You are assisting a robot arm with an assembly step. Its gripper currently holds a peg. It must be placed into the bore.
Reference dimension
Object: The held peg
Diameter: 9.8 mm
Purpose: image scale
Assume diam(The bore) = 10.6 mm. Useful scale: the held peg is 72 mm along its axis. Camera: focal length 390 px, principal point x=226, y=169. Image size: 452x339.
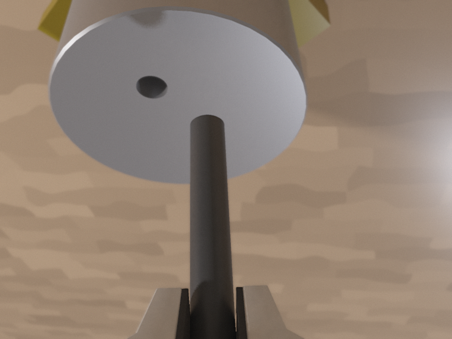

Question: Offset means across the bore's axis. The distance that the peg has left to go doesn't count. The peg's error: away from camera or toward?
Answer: Toward the camera.

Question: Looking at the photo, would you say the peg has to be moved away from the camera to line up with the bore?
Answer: Yes

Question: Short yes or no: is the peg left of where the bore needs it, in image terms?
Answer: No

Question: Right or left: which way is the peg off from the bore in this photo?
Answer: It's off to the right.

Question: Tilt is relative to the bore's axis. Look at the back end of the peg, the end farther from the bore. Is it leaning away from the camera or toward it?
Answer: Away

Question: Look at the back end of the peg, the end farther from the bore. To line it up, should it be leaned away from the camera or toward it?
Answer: Toward it
